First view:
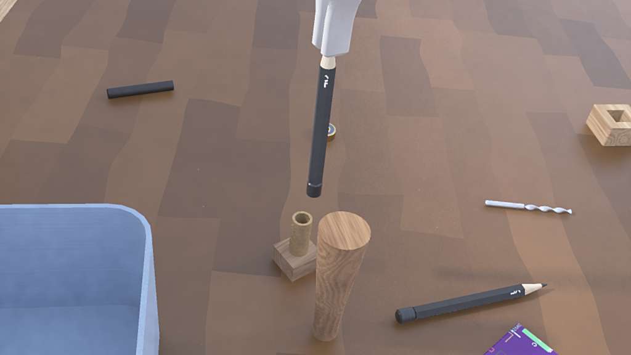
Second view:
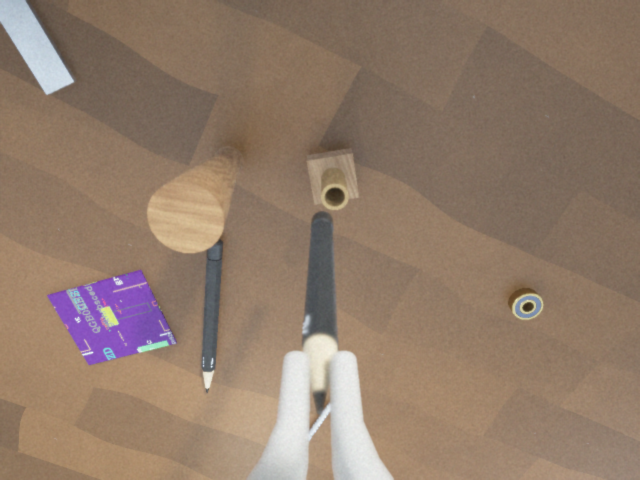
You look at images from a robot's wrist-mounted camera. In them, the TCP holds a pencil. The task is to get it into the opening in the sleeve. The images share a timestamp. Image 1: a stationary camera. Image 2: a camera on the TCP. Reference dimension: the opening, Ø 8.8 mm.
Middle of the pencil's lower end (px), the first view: (313, 193)
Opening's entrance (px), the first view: (302, 218)
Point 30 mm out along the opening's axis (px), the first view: (307, 180)
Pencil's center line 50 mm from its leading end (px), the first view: (321, 123)
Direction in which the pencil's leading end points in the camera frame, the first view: [-0.08, 0.73, 0.68]
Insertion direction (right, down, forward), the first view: [-0.11, 0.75, 0.66]
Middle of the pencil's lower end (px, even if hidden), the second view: (322, 220)
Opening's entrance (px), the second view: (334, 197)
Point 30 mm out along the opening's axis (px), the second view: (337, 222)
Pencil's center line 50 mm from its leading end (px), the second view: (321, 278)
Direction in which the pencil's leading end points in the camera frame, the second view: [0.01, -0.37, 0.93]
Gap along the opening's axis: 0.0239 m
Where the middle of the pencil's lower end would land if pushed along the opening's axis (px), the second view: (322, 200)
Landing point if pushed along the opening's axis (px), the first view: (309, 224)

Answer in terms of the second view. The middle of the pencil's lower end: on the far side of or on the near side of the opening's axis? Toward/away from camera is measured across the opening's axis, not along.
Far side

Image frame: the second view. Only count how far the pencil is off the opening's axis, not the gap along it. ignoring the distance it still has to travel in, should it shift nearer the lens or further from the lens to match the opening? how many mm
nearer the lens, 1.4 mm

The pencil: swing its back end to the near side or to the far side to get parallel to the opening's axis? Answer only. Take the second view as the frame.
Far side

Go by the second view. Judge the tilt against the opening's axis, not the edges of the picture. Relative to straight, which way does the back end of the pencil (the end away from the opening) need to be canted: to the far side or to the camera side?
Far side

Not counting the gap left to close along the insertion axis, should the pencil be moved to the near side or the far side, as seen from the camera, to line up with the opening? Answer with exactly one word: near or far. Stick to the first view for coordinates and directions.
far

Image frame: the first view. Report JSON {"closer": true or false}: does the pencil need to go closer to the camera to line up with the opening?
{"closer": false}

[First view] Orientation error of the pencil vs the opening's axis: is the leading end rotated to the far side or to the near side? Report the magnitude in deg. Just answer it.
Far side, 1°

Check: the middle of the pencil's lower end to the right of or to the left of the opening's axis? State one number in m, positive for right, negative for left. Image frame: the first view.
0.0043
